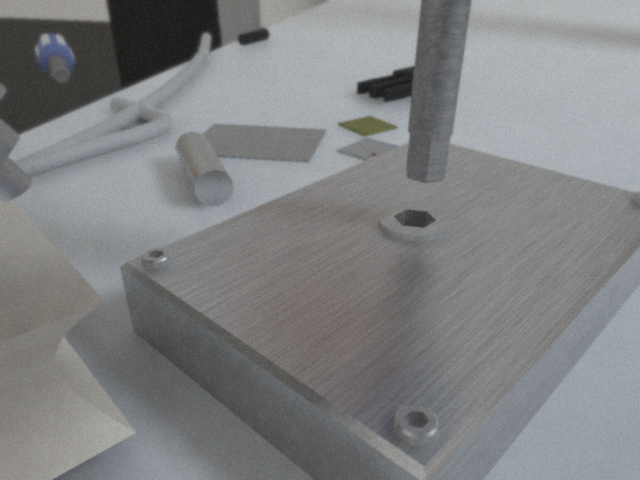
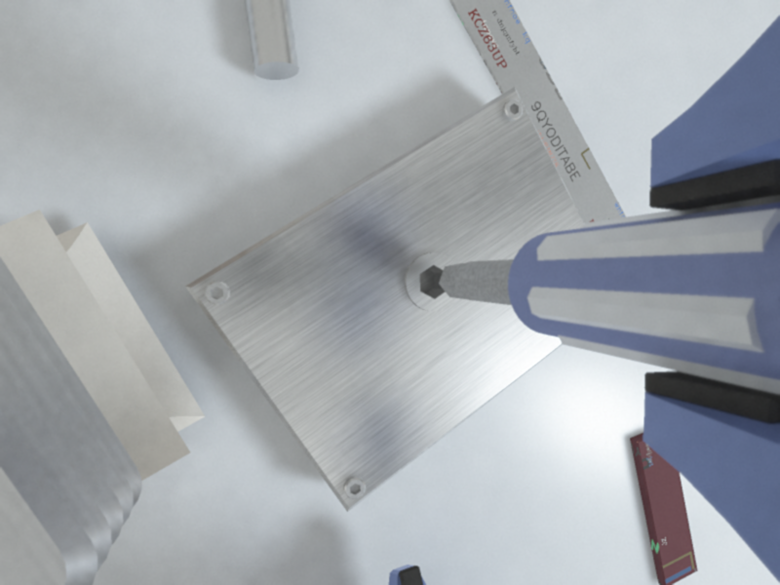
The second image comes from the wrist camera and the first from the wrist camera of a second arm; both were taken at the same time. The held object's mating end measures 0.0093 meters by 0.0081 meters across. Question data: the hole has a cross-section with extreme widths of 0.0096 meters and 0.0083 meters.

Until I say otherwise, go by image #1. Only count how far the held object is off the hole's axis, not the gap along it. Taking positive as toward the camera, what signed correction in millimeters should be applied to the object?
+1.4 mm
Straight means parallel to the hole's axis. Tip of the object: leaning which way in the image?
Left
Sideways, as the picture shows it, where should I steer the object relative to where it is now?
Further left
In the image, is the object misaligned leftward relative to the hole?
No
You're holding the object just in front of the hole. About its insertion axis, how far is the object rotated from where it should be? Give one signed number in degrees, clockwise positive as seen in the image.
+22°
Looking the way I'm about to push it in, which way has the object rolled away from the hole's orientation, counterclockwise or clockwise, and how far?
Clockwise, 22°.
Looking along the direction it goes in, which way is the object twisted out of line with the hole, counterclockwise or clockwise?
It's twisted 22° clockwise out of line.
